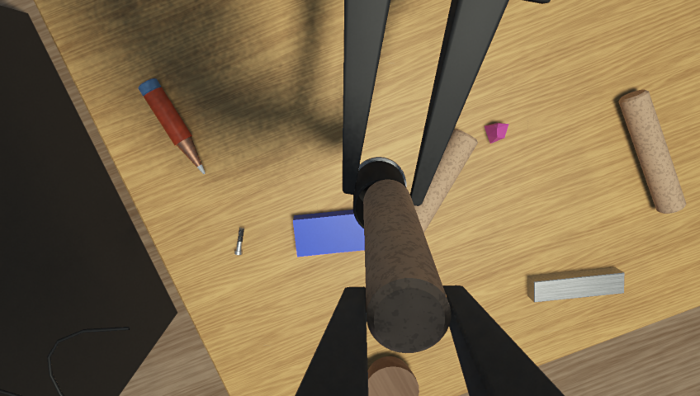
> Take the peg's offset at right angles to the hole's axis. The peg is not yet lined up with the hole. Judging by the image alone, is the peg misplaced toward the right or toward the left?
Toward the right
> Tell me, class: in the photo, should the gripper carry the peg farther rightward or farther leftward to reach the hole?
It should carry it farther leftward.
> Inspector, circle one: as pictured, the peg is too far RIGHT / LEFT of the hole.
Right
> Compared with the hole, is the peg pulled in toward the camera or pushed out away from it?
Pulled in
